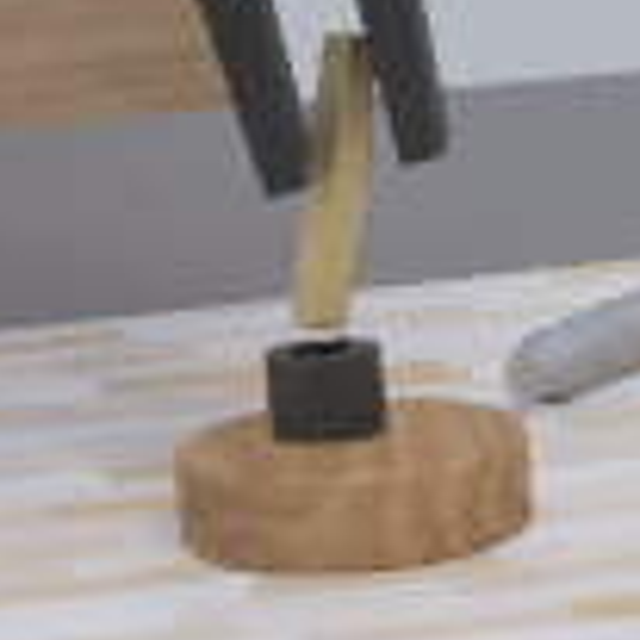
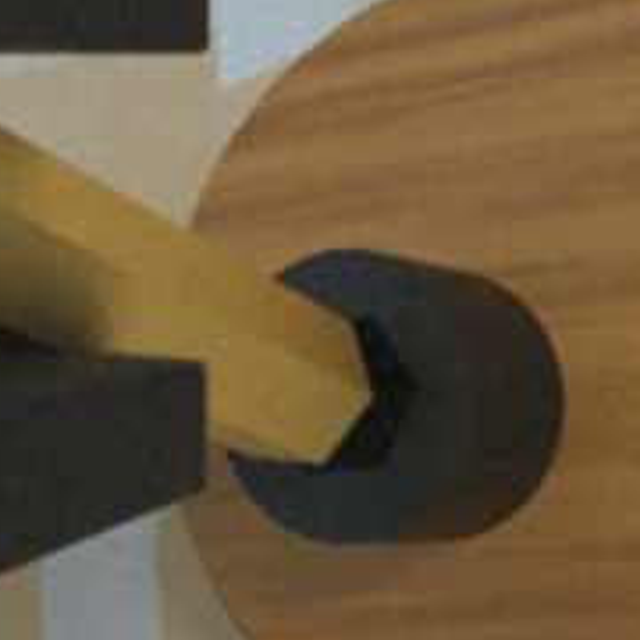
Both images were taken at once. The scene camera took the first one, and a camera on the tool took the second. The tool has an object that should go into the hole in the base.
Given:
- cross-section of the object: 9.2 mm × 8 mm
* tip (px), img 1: (319, 324)
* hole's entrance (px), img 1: (322, 349)
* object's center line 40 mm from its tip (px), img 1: (351, 50)
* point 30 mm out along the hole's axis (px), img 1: (302, 144)
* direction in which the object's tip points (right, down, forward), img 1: [-0.10, 0.99, 0.10]
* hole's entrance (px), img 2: (341, 395)
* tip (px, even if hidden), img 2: (306, 392)
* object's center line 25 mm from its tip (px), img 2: (24, 253)
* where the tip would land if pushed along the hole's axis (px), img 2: (340, 395)
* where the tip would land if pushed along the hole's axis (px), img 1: (321, 349)
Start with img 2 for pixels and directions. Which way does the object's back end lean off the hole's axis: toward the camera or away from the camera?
away
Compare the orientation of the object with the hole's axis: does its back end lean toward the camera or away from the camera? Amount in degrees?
away, 2°
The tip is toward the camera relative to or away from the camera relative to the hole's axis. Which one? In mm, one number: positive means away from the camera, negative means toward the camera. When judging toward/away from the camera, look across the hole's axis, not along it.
0
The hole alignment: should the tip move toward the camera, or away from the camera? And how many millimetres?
0 mm
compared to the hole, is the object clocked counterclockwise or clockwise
clockwise
